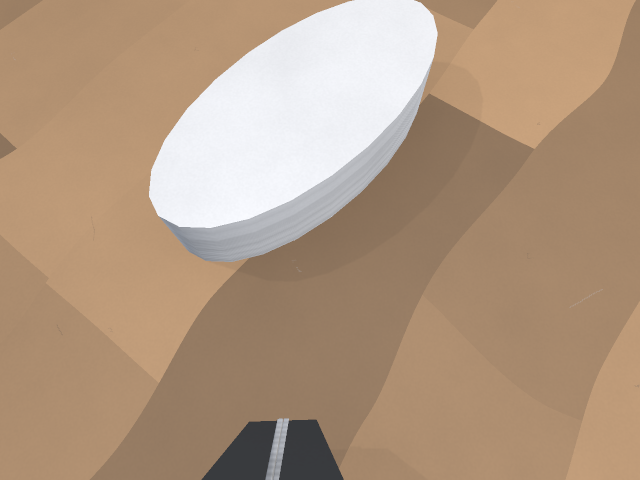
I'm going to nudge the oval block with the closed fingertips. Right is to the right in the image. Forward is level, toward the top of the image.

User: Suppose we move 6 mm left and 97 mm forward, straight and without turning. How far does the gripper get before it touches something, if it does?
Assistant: About 51 mm
